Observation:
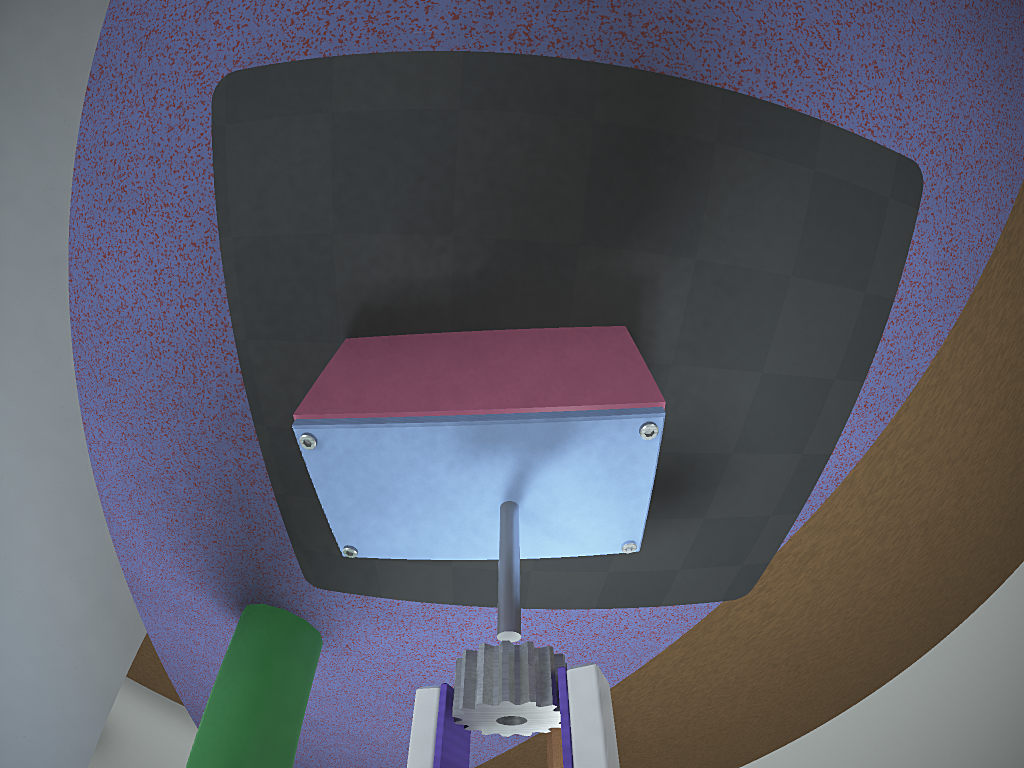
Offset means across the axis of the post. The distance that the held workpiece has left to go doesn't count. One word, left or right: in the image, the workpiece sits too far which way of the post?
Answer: right
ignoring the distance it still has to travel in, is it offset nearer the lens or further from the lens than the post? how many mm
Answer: nearer the lens, 9.6 mm
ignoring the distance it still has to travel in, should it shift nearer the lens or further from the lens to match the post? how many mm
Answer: further from the lens, 9.6 mm
